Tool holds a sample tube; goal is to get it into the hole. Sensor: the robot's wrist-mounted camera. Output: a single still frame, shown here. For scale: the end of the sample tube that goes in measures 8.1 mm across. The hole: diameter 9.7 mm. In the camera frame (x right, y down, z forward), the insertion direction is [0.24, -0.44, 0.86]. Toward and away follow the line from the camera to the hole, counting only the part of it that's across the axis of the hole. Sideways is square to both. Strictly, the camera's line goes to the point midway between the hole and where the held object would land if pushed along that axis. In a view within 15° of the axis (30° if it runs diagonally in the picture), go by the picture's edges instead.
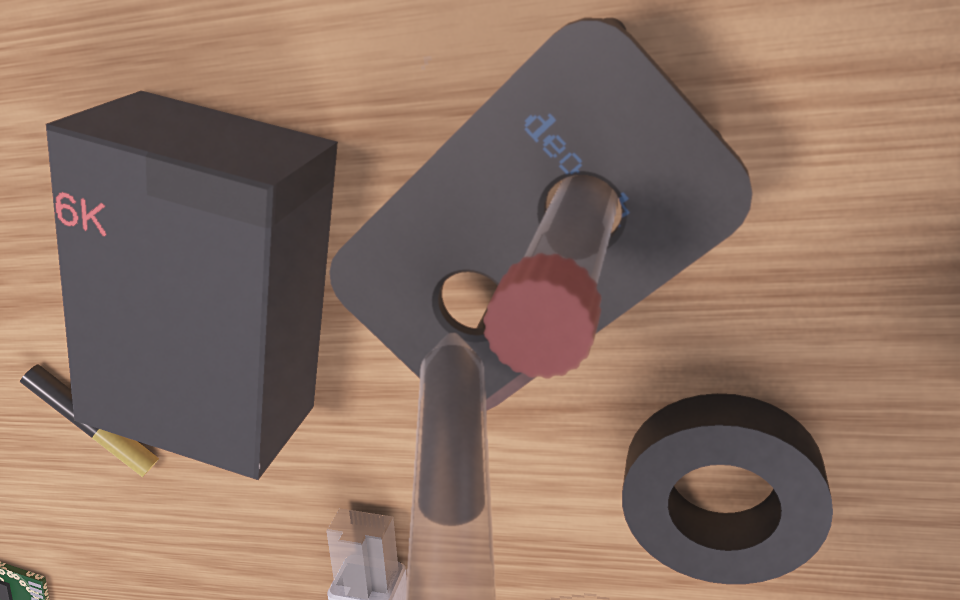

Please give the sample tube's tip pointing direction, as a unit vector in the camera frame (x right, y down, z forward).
[-0.03, -0.52, 0.85]

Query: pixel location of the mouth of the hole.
(470, 306)

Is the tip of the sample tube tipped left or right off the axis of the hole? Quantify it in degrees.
Left, 16°

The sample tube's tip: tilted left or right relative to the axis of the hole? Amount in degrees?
Left, 16°

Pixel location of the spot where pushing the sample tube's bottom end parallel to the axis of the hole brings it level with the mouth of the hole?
(458, 328)

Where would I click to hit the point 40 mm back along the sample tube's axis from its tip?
(451, 581)

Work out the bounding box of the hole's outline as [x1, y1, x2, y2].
[436, 274, 505, 337]

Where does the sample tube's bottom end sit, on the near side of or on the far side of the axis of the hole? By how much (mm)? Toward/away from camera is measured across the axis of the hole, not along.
Far side, 4 mm

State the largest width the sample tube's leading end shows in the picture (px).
15 px

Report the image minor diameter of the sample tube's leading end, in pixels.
12 px

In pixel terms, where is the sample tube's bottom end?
(452, 338)

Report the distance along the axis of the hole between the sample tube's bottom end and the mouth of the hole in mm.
3 mm

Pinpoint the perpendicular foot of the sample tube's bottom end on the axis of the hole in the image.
(465, 316)
